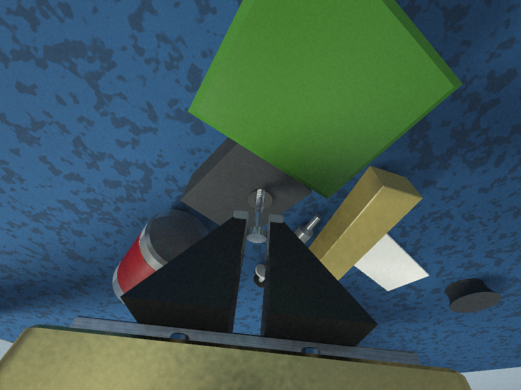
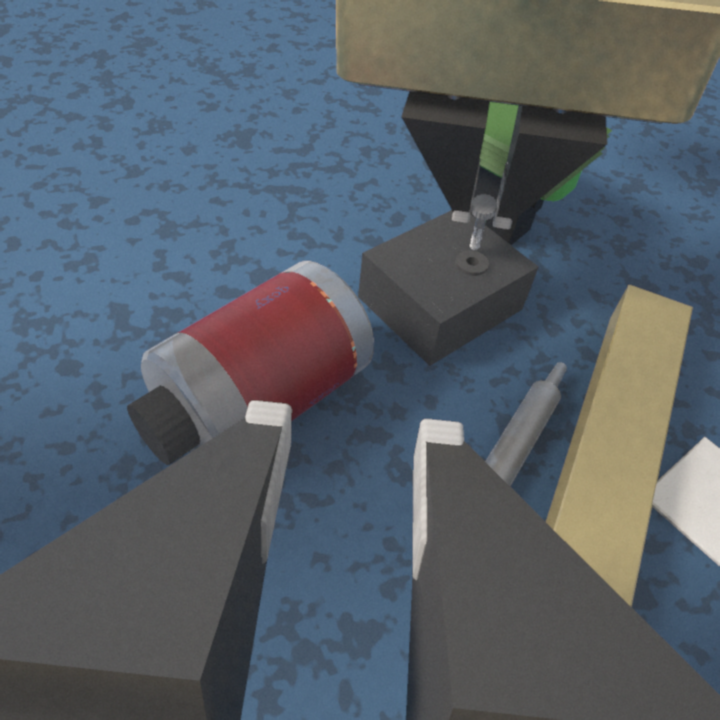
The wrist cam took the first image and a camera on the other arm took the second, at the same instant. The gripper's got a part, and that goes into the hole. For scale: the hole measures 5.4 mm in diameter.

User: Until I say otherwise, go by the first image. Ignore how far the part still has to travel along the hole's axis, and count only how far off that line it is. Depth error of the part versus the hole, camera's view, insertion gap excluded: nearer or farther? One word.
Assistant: nearer
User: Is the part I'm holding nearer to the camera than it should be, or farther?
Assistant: It's nearer than it should be.
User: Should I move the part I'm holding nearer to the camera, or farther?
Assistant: I should move it farther.
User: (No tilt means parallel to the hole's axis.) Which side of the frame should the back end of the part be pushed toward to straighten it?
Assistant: Right
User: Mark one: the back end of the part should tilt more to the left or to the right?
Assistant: right
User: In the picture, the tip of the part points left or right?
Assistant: right
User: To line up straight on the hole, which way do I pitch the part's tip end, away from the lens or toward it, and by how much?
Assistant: Away from the lens, 15°
